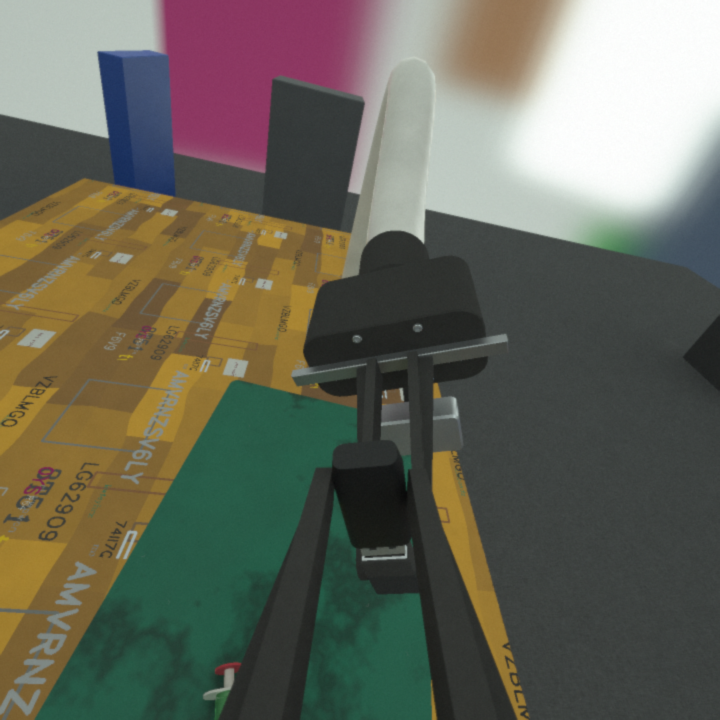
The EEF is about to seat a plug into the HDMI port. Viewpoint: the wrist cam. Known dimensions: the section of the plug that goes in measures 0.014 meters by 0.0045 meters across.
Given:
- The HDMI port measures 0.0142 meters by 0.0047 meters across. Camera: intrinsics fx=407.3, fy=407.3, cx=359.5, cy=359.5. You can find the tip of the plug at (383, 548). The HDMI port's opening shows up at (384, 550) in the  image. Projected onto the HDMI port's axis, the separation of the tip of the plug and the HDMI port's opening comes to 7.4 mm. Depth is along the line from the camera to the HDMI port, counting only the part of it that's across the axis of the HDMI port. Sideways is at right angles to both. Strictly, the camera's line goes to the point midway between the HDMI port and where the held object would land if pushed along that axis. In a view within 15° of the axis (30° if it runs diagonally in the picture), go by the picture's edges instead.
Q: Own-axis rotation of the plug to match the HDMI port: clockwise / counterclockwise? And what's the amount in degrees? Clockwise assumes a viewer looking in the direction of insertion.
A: Clockwise, 5 degrees
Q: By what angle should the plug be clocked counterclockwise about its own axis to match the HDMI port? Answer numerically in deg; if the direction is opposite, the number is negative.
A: -5
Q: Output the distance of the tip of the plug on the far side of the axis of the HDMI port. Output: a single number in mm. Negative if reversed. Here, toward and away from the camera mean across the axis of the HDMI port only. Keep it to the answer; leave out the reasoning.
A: -4
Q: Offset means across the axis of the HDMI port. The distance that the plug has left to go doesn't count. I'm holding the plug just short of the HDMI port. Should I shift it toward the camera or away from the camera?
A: I should shift it away from the camera.
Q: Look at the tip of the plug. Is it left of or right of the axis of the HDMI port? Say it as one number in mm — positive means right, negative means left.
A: 0
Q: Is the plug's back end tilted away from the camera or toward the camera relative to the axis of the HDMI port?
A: Toward
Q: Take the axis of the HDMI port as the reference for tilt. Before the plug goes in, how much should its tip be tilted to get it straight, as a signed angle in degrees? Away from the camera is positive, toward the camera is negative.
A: -3°
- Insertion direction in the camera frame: [0.27, 0.78, 0.57]
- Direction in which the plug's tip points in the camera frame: [0.14, 0.79, 0.59]
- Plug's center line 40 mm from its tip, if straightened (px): (348, 472)
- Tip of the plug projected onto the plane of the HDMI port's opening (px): (388, 559)
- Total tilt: 8 degrees
